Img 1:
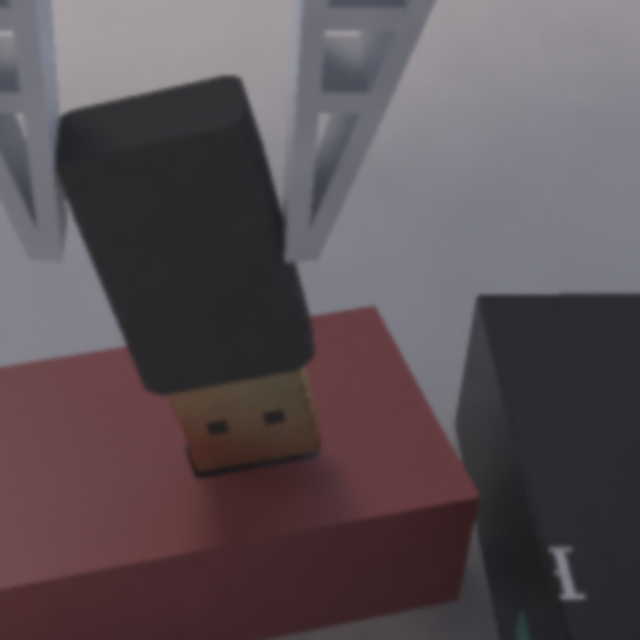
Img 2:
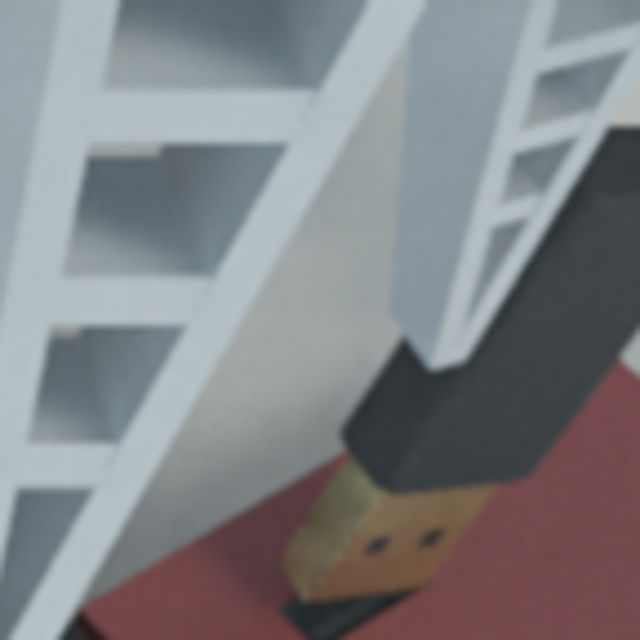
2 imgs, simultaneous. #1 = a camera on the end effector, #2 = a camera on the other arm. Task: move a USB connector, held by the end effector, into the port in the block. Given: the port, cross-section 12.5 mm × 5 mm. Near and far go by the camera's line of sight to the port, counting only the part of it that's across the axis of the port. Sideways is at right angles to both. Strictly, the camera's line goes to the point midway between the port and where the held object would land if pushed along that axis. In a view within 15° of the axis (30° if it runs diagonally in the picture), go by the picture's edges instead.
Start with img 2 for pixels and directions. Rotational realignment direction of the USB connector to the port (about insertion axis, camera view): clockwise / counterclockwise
counterclockwise
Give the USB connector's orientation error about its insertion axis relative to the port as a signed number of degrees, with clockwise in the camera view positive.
14.0°
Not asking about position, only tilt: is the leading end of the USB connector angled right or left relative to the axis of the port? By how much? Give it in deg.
6.4 degrees left
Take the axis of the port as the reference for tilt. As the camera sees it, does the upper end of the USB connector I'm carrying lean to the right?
Yes
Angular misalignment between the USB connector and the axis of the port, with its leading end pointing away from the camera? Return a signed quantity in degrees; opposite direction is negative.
-13.1
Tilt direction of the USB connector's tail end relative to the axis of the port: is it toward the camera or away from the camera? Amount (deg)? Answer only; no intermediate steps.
13.1 degrees away
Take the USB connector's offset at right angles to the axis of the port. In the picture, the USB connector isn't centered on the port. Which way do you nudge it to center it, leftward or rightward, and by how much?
Rightward, 1.0 mm
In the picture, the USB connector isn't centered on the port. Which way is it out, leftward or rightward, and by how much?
Leftward, 1.0 mm
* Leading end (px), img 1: [258, 444]
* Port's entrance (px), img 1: [252, 450]
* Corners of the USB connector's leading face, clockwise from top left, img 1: [197, 438], [319, 416], [322, 451], [197, 473]
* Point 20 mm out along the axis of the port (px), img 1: [256, 287]
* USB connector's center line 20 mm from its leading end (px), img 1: [206, 292]
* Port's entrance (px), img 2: [354, 595]
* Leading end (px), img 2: [349, 575]
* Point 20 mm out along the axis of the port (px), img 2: [449, 418]
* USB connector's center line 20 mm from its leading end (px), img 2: [493, 372]
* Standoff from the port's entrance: 1.7 mm
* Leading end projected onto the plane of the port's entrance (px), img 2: [342, 588]
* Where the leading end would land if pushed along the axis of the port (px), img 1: [258, 456]
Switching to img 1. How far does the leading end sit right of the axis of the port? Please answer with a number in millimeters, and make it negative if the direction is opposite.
0.6
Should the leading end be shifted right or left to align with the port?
Left
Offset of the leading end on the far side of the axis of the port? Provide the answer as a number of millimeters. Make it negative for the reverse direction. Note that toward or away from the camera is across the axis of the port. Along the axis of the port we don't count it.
-0.8
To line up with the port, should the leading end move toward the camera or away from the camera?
Away
